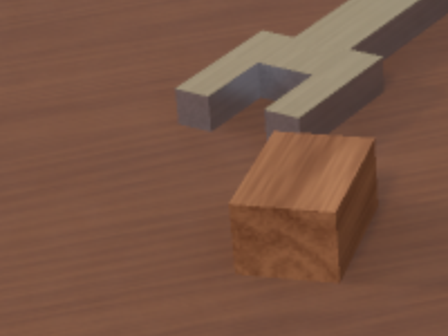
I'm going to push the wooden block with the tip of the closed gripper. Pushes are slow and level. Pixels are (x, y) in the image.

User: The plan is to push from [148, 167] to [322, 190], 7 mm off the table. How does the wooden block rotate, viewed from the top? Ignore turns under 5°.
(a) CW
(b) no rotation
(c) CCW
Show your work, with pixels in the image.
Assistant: In the image, it goes mostly right.
The center of mass is at [305, 205].
The push's line passes above the center of mass.
Pushing right, above the center of mass, turns it clockwise.
Answer: a
